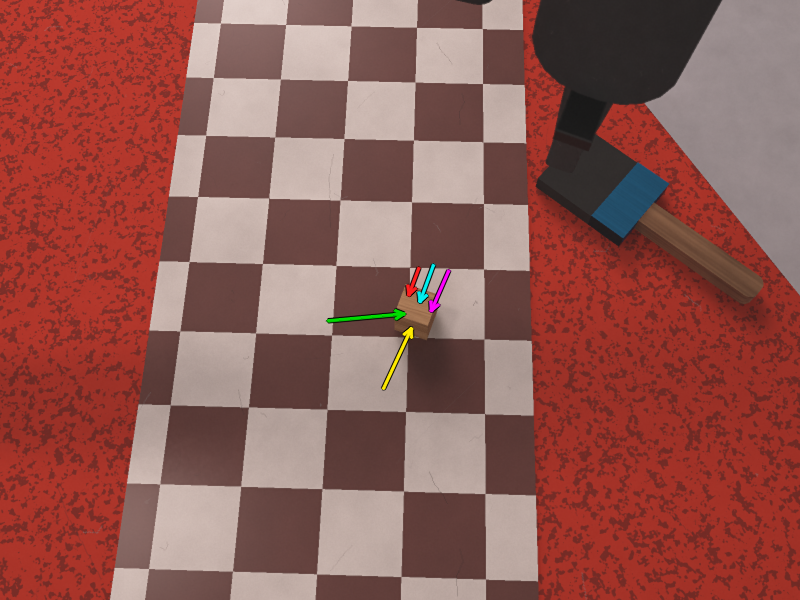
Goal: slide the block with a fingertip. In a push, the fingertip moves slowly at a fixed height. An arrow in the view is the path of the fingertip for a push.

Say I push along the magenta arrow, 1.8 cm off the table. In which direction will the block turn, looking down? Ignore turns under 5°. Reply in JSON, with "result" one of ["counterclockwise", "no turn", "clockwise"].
{"result": "clockwise"}
